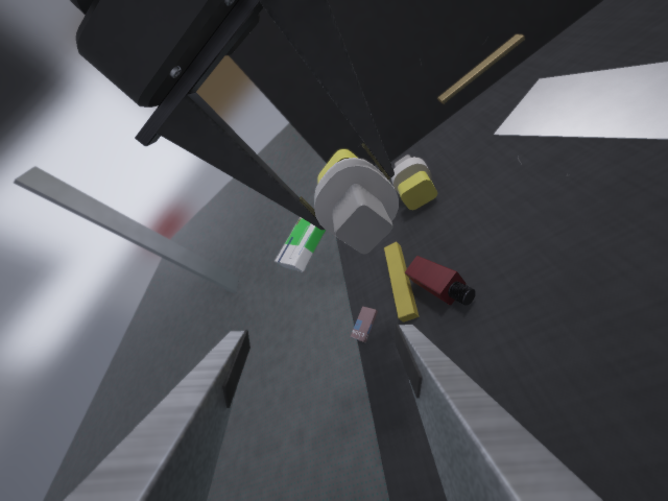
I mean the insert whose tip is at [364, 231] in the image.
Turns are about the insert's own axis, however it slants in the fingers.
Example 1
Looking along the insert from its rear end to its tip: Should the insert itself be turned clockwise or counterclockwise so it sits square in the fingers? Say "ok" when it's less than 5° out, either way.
counterclockwise
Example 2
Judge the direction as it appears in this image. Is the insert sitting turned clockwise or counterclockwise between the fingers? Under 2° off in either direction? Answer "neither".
counterclockwise
